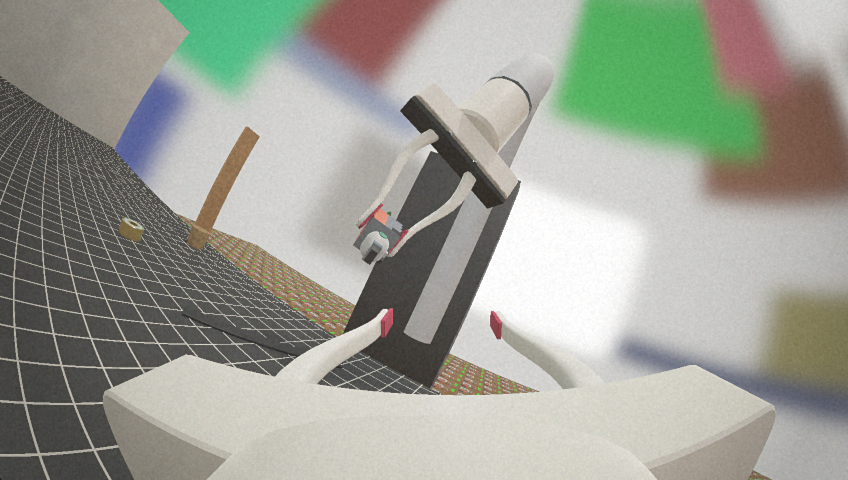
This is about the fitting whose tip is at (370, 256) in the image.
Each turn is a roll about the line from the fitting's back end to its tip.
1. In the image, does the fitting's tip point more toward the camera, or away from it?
Toward

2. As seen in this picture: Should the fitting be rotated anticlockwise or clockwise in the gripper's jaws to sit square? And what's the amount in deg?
Clockwise, 10°

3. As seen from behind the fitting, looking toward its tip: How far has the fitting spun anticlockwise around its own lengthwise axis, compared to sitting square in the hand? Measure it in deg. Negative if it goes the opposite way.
-10

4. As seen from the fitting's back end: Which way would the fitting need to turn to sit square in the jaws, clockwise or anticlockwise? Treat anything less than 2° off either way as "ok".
Anticlockwise

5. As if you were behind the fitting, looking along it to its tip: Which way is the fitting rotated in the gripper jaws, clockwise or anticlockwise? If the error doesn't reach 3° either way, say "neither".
Clockwise
